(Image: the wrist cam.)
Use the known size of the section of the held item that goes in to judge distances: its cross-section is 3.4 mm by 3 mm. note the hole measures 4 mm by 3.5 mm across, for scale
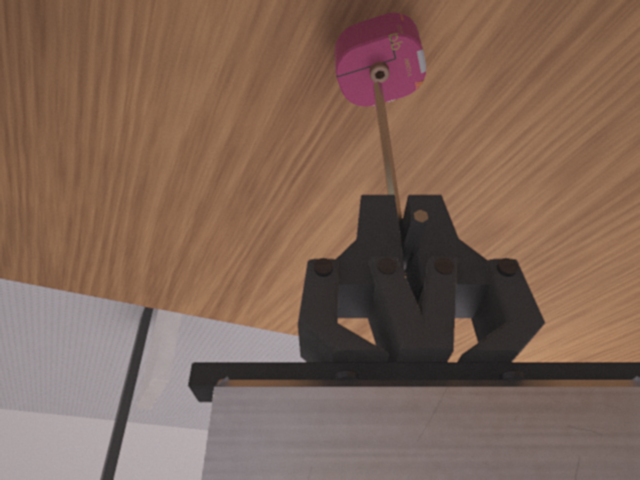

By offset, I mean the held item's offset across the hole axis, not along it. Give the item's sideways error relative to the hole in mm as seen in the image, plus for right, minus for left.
-1 mm
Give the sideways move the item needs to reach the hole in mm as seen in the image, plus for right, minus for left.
+1 mm
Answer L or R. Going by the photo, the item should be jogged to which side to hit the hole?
R
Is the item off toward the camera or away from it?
toward
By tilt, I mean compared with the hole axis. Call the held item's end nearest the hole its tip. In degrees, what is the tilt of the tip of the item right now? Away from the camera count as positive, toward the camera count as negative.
-6°
